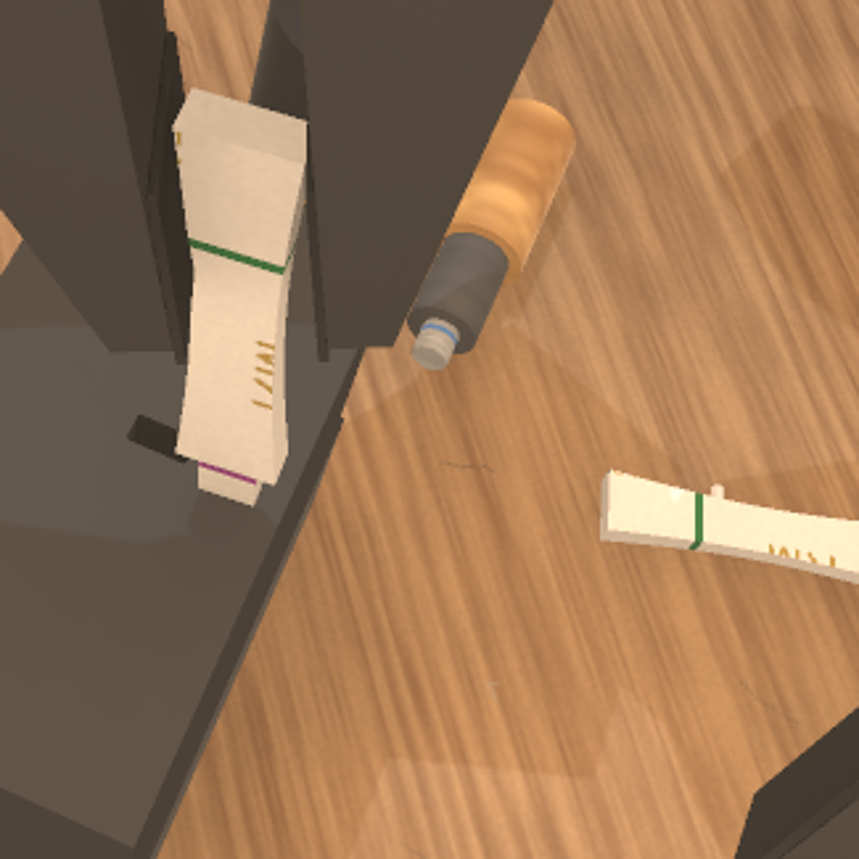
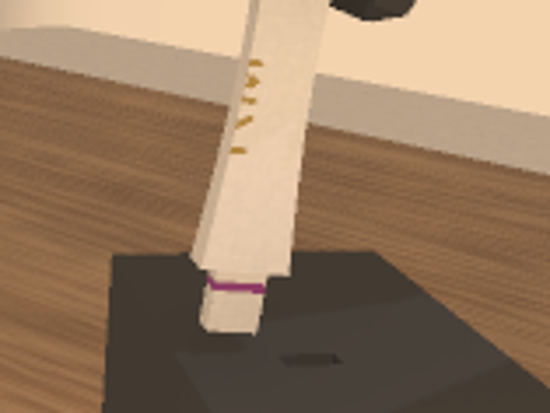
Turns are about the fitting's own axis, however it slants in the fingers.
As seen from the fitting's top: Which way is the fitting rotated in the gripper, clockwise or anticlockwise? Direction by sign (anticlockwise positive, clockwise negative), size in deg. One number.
-18
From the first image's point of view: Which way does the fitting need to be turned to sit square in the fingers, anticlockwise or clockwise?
Anticlockwise
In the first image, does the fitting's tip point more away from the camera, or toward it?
Away
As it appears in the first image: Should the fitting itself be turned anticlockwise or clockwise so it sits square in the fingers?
Anticlockwise
